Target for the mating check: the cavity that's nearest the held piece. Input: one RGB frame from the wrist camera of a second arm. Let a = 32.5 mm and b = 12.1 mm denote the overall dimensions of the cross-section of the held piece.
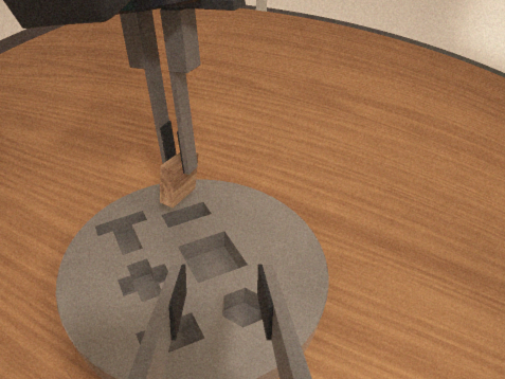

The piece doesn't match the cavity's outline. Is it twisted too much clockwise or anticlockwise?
anticlockwise

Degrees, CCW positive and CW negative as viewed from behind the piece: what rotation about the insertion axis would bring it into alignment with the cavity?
-35.2°

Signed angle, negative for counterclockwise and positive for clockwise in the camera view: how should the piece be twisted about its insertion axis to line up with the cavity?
35.2°

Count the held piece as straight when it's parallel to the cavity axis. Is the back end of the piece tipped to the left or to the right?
right

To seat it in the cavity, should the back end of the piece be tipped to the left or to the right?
left

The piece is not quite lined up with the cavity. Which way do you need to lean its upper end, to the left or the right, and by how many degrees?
To the left, 7.1°

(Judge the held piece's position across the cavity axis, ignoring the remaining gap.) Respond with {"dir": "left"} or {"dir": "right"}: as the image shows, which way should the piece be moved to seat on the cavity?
{"dir": "right"}

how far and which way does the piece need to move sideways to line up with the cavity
5.3 mm right

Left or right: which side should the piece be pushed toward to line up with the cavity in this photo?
right

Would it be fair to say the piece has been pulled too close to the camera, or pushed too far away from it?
pushed

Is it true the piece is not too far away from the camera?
No
